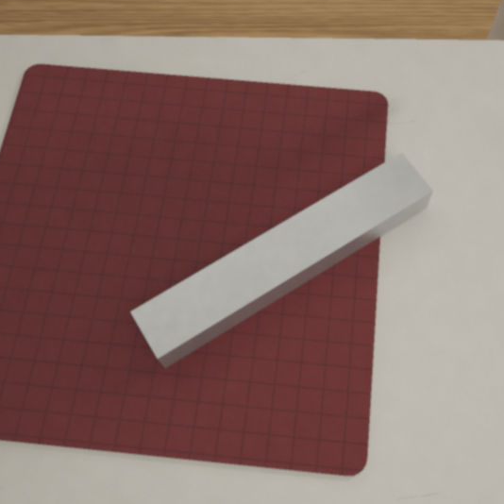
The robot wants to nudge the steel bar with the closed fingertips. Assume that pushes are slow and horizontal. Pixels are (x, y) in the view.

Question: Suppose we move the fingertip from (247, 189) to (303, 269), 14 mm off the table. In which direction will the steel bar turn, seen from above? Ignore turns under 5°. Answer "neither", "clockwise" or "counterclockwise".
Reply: clockwise
